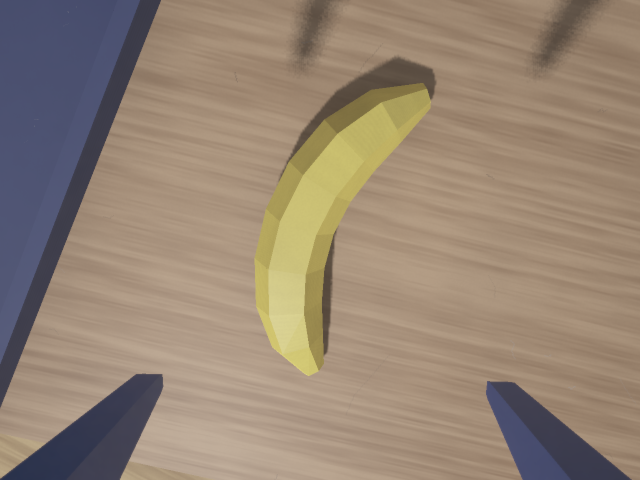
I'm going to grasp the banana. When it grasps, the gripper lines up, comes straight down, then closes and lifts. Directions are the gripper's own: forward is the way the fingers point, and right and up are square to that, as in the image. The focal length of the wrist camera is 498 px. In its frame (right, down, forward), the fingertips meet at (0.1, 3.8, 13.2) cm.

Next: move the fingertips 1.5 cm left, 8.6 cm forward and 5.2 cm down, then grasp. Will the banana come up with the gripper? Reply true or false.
false

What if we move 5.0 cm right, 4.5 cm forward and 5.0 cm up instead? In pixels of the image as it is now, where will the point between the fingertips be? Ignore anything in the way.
(479, 179)

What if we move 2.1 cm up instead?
(325, 309)
